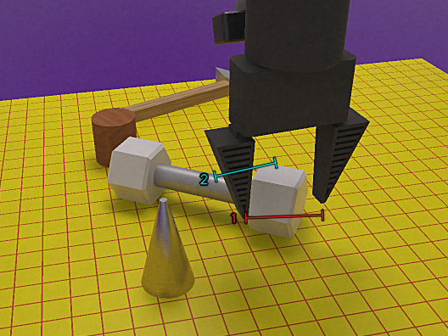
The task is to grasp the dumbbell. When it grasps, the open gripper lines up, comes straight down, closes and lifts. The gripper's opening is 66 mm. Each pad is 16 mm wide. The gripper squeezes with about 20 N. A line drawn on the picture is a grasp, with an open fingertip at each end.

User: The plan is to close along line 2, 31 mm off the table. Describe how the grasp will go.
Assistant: A finger hits the dumbbell on the way in.
